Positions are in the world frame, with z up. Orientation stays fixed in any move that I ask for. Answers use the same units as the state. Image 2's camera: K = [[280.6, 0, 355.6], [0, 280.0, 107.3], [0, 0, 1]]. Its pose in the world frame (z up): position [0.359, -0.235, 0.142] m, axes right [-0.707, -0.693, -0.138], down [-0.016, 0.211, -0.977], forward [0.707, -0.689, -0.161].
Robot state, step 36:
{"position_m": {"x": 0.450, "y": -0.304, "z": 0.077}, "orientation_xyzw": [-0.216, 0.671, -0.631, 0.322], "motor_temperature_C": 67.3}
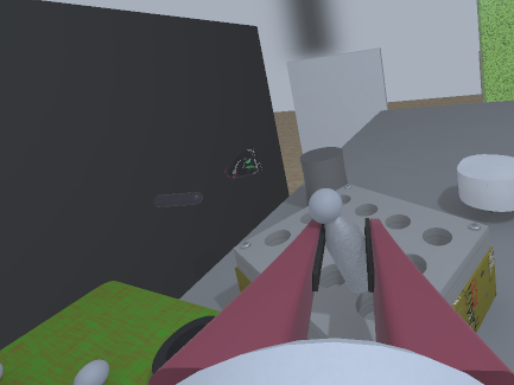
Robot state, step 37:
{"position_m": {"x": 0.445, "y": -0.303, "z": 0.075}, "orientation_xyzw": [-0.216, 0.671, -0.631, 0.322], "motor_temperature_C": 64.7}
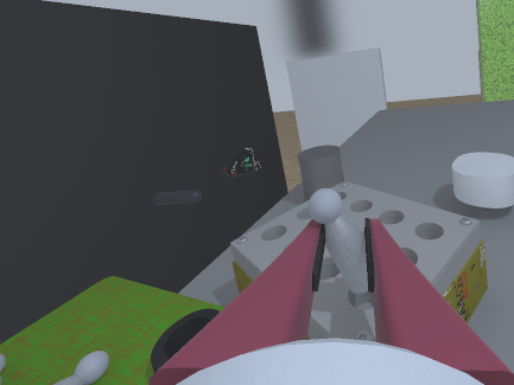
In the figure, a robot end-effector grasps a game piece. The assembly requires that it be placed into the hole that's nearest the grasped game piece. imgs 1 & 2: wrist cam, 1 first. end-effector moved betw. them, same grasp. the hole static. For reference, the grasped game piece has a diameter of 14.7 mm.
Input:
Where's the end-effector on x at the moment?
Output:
0.445
